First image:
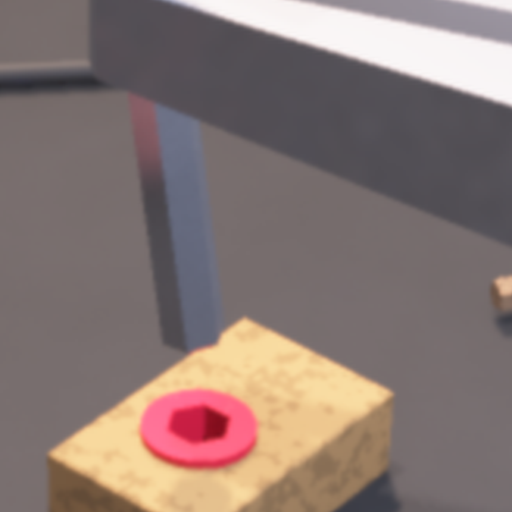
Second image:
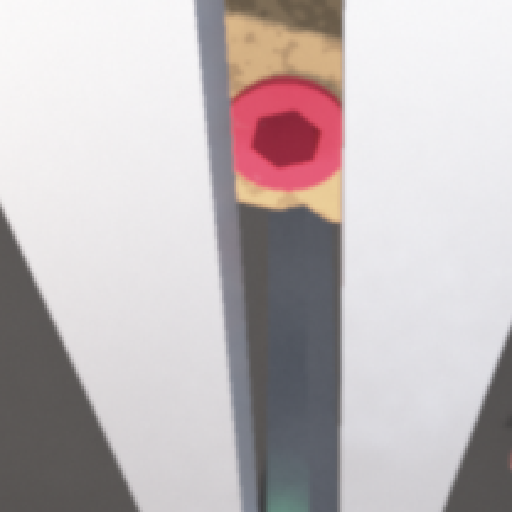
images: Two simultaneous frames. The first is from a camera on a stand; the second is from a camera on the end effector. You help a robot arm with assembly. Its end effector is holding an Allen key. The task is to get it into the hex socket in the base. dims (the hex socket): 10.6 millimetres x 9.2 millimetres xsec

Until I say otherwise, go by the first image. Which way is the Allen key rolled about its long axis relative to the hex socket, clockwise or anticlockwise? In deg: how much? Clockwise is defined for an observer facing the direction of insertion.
0 degrees
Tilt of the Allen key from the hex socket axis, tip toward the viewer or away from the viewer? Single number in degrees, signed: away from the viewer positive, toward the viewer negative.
-2
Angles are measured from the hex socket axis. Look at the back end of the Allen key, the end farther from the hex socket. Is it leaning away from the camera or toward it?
Away
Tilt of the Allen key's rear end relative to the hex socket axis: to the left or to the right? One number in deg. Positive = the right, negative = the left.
-8
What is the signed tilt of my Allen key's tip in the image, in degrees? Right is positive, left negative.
8°
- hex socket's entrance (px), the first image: (198, 424)
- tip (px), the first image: (194, 338)
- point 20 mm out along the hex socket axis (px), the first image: (202, 316)
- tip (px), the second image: (295, 225)
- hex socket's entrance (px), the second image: (286, 139)
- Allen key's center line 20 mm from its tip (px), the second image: (296, 350)
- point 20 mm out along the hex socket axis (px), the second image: (283, 239)
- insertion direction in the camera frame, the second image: [0.00, -0.83, 0.56]
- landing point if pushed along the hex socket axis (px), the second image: (297, 142)
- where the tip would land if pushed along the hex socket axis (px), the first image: (191, 428)
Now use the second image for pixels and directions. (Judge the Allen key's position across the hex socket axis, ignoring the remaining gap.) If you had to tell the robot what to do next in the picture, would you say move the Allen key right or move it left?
I'd say move it left.
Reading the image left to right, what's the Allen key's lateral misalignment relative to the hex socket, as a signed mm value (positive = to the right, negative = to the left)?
+2 mm
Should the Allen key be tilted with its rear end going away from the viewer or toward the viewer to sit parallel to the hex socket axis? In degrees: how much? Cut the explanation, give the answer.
8 degrees toward
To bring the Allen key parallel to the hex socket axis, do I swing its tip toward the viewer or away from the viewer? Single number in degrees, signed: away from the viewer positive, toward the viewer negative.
8
